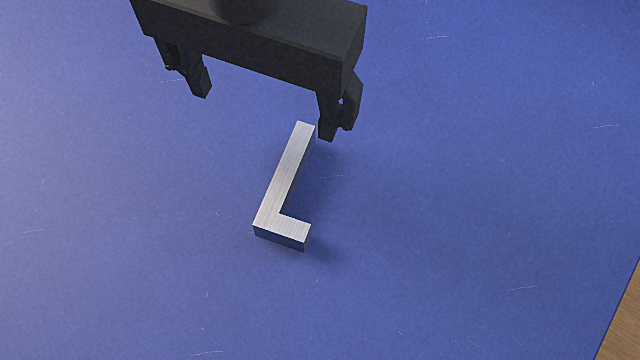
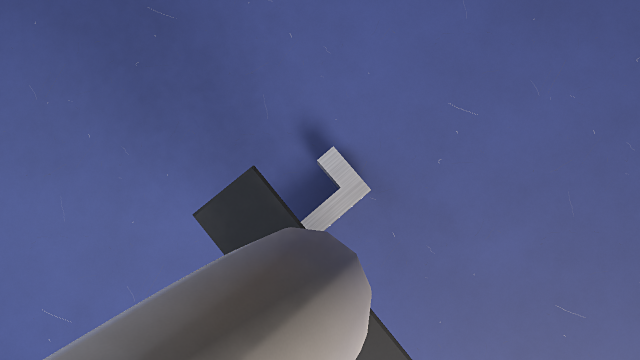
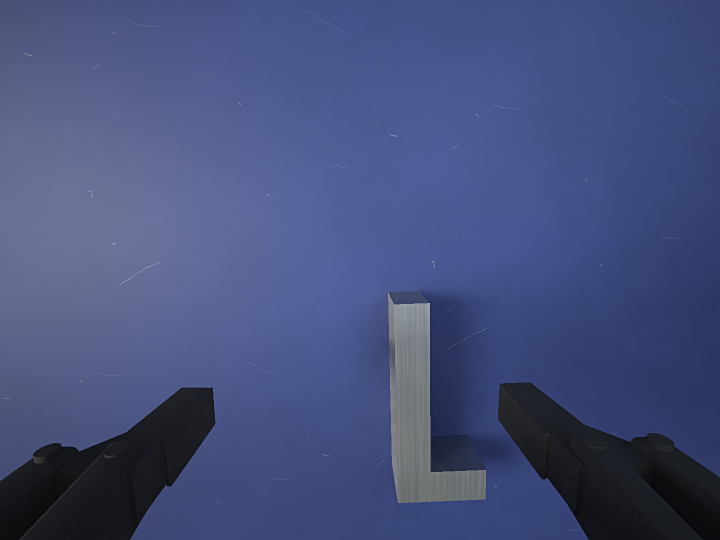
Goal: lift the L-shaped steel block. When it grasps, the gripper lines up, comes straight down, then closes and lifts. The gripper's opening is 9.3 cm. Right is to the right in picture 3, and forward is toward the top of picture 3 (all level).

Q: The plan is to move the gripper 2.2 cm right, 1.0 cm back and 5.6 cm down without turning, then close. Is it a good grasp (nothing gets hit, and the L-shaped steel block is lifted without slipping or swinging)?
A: Yes.
